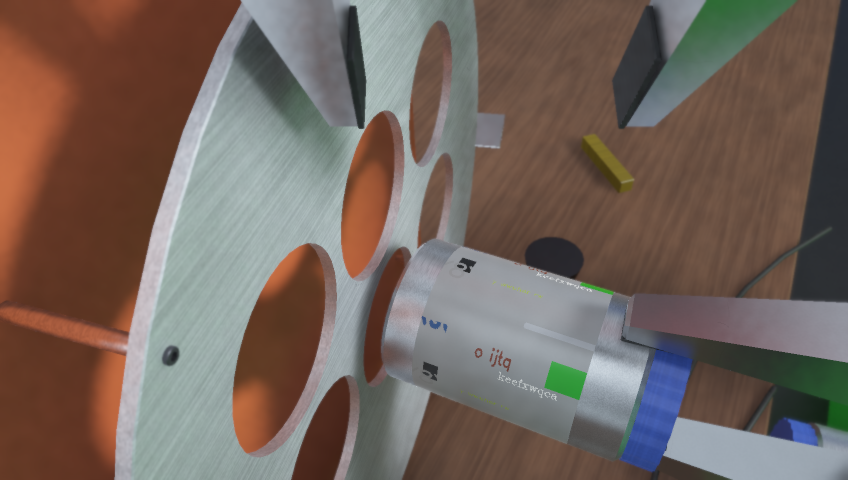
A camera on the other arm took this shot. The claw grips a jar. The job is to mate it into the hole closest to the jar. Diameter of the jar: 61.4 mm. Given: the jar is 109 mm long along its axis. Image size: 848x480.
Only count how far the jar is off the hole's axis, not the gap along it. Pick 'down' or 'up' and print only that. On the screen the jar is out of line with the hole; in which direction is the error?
up
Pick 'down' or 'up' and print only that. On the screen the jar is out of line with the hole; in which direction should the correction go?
down
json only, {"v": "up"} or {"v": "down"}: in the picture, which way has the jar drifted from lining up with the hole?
{"v": "up"}
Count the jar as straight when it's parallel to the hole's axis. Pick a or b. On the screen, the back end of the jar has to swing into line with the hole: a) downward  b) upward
b
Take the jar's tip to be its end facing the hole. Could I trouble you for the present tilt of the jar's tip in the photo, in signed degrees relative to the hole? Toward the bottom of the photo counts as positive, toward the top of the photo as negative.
-6°
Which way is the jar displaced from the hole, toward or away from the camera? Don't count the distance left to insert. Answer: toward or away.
toward
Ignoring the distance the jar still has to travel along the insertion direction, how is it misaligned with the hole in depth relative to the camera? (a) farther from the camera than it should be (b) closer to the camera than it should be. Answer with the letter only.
b
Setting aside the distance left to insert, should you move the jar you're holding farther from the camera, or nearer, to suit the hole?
Farther
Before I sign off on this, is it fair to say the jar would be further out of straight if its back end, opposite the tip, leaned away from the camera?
No
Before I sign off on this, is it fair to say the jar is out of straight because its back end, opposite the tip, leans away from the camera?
No
